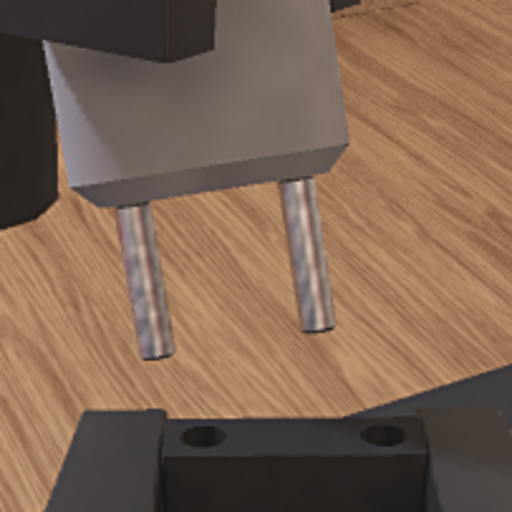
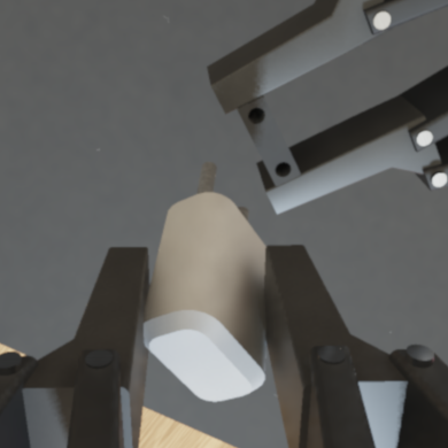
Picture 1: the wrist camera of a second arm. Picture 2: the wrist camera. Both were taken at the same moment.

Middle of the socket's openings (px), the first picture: (293, 436)
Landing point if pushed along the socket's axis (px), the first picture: (239, 365)
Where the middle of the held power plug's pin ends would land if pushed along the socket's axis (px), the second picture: (225, 185)
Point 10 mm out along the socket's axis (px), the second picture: (275, 155)
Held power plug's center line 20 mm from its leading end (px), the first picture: (211, 173)
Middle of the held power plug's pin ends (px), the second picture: (226, 189)
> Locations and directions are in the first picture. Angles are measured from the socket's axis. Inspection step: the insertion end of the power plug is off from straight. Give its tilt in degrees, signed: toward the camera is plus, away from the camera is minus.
16°
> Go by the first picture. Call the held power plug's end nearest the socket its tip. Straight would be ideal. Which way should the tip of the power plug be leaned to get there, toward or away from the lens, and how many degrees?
Away from the lens, 16°
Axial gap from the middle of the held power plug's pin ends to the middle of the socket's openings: 3 mm
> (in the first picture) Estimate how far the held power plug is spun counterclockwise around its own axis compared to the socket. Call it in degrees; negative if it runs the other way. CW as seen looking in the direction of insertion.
+4
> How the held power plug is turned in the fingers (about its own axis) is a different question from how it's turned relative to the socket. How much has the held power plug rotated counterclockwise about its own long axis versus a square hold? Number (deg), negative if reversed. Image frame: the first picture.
+32
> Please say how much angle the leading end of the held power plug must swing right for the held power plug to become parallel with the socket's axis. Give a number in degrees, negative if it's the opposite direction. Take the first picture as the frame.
-9
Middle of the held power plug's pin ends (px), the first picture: (238, 344)
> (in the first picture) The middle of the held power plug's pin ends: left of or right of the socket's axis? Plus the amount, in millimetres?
6 mm left
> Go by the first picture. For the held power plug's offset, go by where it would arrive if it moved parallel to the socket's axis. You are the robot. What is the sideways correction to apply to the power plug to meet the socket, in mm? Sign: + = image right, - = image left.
+6 mm
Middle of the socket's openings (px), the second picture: (270, 143)
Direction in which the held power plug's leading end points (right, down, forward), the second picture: [0.11, -0.65, 0.75]
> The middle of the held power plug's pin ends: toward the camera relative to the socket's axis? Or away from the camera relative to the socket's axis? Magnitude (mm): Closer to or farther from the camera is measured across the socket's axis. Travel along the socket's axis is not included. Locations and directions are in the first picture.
18 mm away
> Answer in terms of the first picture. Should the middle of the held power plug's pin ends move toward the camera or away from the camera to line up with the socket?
Toward
